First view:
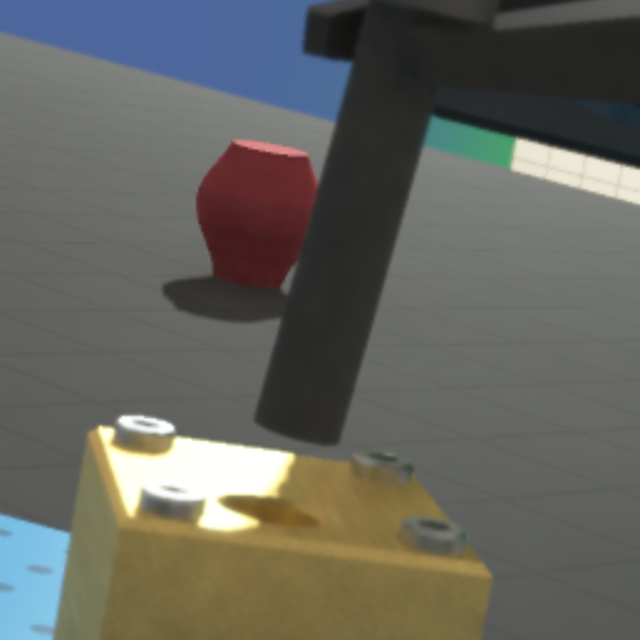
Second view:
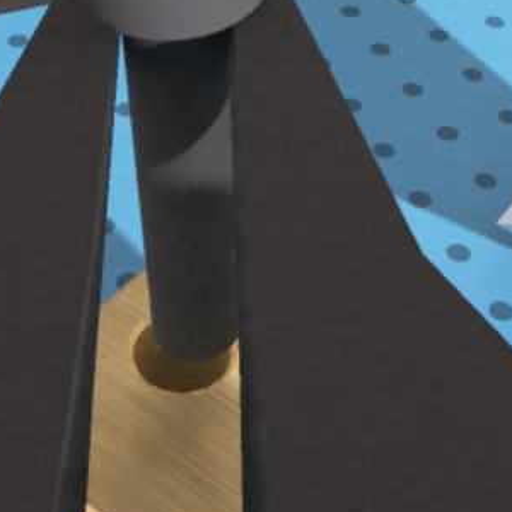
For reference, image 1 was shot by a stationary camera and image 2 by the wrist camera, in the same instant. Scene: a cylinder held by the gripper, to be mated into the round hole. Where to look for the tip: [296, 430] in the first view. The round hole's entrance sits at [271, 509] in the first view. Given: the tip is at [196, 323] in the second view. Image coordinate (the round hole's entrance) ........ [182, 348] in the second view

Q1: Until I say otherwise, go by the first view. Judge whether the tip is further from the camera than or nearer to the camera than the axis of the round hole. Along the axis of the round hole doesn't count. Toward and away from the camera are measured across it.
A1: Further

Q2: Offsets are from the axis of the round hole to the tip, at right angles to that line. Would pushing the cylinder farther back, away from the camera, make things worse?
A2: Yes

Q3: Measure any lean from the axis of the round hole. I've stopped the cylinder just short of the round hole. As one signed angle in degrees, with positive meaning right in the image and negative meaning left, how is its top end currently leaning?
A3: 5°

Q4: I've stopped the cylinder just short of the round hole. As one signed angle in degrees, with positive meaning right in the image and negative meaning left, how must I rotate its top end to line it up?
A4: -5°

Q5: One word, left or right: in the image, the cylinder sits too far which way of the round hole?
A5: right

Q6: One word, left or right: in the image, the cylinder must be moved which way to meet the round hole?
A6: left
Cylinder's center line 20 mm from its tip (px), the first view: [348, 244]
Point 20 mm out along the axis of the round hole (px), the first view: [306, 318]
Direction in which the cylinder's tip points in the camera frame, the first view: [-0.27, 0.95, 0.15]
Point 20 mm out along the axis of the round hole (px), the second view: [186, 214]
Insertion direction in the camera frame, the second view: [-0.05, 0.82, 0.57]
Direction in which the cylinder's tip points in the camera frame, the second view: [0.02, 0.79, 0.61]
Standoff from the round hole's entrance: 7.8 mm
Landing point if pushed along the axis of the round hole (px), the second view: [195, 373]
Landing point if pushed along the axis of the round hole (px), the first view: [283, 503]

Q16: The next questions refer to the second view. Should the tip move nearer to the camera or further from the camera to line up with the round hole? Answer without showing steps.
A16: Further

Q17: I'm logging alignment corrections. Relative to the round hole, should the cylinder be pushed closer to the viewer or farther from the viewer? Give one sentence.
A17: It should be pushed farther from the viewer.
